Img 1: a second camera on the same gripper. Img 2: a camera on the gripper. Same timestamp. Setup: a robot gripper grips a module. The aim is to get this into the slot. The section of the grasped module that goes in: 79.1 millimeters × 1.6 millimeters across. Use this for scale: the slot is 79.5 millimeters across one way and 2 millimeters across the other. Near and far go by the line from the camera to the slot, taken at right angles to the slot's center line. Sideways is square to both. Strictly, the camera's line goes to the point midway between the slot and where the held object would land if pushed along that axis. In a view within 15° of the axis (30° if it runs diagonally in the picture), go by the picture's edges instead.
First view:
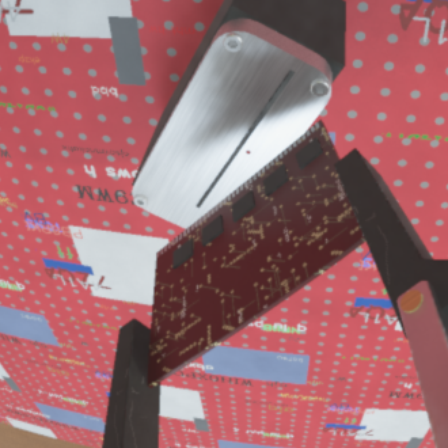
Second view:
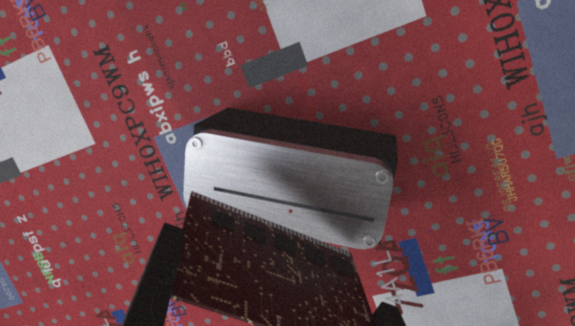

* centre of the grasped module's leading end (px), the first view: (235, 191)
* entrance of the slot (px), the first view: (239, 147)
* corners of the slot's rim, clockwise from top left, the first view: (288, 72), (293, 75), (200, 206), (196, 204)
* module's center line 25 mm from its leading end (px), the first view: (240, 233)
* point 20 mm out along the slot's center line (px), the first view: (230, 185)
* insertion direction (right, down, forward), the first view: [0.15, -0.60, 0.78]
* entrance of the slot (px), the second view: (291, 203)
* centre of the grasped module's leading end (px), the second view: (274, 224)
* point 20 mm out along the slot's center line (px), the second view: (282, 220)
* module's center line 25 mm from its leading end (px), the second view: (277, 258)
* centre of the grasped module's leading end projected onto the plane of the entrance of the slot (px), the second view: (283, 208)
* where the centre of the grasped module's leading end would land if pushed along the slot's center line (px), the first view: (243, 157)

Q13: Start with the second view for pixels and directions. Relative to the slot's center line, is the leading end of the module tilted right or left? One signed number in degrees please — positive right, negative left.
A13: -18

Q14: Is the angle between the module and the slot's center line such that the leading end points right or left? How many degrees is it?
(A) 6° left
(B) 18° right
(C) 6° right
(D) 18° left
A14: D

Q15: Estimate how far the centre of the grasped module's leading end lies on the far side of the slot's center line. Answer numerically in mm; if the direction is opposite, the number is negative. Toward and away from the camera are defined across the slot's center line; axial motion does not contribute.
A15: 4.4

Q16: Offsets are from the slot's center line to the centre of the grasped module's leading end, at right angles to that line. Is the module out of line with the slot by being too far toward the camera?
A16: No

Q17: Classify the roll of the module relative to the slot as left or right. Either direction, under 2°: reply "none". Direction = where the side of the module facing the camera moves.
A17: right

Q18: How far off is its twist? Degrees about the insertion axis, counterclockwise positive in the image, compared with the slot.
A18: -20

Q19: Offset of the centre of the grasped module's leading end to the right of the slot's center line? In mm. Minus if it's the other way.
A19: -2.2

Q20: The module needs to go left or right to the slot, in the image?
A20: Right
